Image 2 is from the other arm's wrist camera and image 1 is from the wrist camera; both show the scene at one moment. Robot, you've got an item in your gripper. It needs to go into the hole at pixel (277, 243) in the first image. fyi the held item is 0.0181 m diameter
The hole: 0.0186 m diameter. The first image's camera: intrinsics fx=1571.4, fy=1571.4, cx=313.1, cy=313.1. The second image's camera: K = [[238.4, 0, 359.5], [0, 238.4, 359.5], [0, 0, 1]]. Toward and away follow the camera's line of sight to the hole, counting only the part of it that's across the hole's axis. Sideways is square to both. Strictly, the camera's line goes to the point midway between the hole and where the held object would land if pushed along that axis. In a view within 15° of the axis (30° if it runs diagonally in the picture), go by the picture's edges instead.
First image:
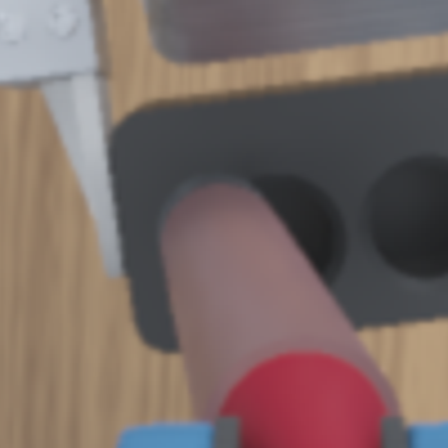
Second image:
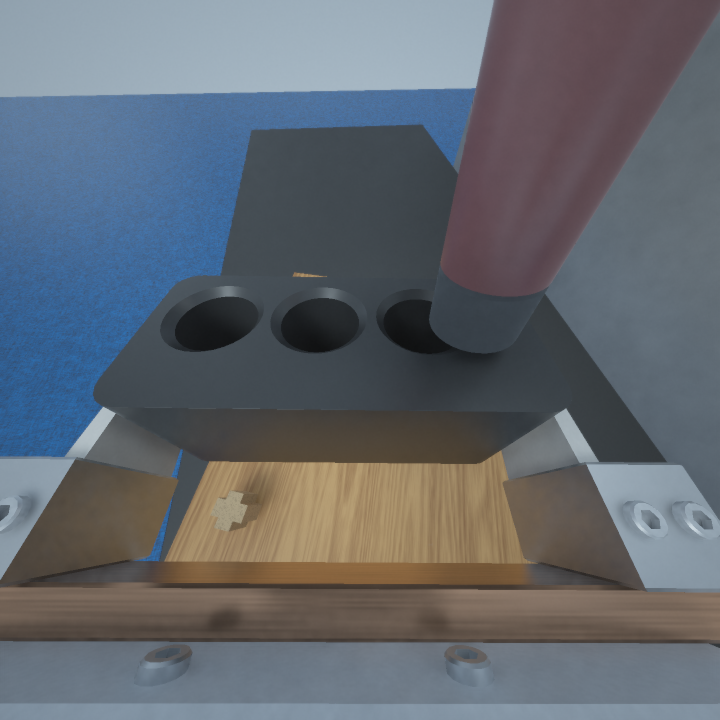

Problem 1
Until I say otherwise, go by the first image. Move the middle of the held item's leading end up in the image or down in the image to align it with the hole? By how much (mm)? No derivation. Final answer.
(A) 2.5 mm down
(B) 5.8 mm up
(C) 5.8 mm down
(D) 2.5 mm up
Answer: A

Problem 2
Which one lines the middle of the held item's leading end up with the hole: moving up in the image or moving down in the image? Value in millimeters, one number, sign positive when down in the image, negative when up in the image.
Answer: 2.5

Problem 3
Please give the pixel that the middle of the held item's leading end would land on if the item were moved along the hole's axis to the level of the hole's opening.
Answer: (215, 228)

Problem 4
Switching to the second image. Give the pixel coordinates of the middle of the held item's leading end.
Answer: (470, 325)

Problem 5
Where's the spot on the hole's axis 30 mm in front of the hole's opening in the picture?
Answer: (474, 150)

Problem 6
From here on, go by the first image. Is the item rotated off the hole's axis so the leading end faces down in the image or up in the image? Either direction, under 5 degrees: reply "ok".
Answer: ok

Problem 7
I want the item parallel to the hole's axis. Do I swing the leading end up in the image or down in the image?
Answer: down

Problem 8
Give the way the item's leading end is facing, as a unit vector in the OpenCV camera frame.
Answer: [-0.13, -0.21, 0.97]

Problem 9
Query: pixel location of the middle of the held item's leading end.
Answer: (215, 229)

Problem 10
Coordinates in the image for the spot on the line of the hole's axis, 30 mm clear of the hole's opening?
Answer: (282, 272)

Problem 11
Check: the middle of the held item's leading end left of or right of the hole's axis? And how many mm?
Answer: left, 9.9 mm

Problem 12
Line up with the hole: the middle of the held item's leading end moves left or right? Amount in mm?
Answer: right, 9.9 mm

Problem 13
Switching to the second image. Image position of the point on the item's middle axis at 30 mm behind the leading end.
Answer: (541, 144)

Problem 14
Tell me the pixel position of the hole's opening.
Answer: (423, 318)

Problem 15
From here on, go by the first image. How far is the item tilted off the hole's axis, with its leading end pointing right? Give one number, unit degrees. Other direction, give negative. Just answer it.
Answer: -5

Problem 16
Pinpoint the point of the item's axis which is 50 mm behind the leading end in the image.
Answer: (241, 291)

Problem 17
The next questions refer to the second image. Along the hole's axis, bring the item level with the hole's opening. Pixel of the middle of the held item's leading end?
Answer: (468, 329)
